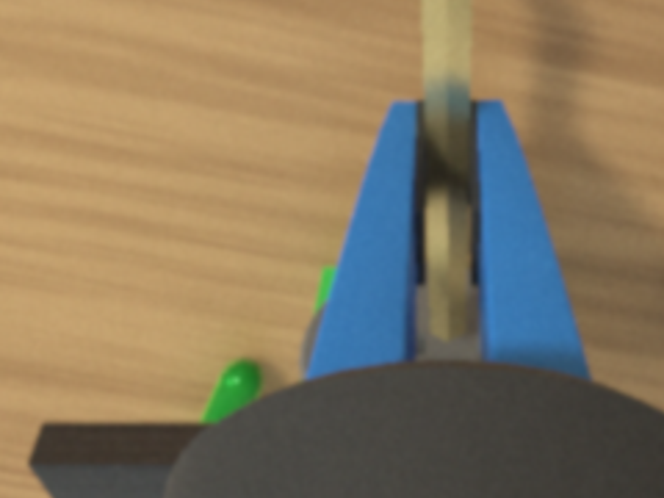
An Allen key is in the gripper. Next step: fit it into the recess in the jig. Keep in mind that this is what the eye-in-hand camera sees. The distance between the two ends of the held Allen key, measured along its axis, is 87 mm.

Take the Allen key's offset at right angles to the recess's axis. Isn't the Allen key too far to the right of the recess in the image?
Yes

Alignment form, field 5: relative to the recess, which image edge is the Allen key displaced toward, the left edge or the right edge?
Right edge

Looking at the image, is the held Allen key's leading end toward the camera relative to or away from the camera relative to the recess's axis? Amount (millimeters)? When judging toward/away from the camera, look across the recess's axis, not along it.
Toward, 1 mm

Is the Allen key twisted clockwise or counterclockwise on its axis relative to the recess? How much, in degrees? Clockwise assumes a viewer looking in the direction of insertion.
Counterclockwise, 3°
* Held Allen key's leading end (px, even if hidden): [447, 326]
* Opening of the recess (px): [407, 342]
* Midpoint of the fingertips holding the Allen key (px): [447, 138]
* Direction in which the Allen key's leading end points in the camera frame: [0.03, 0.73, 0.68]
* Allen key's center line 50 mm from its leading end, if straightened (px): [447, 127]
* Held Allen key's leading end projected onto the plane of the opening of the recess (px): [447, 346]
